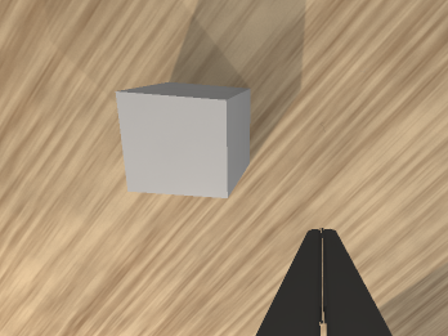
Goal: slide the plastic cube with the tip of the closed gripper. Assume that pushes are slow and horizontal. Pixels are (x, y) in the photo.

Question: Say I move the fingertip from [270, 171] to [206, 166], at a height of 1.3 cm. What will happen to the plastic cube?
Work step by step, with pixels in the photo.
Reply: In the photo, it goes mostly left.
The center of mass is at [195, 134]. Projected to the push's height, it's at [203, 129].
The push's line passes below the center of mass.
Pushing left, below the center of mass, turns it clockwise.
Answer: It slides, and turns clockwise by about 45° (seen from above).
